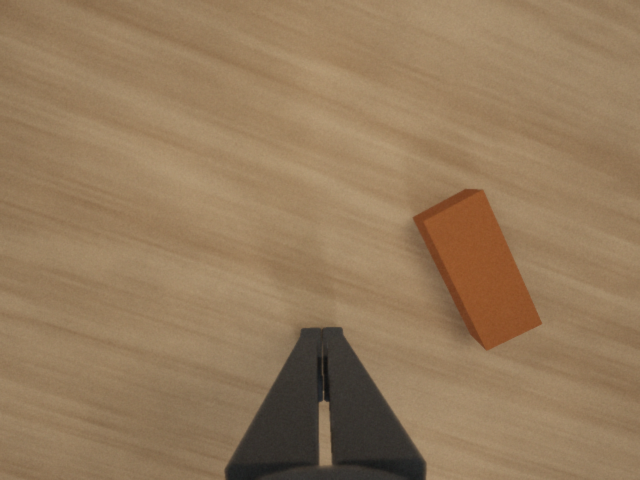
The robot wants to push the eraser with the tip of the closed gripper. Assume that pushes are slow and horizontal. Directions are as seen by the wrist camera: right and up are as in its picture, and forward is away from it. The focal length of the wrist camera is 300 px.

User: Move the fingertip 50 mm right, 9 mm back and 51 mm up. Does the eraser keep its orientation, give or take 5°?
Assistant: No.
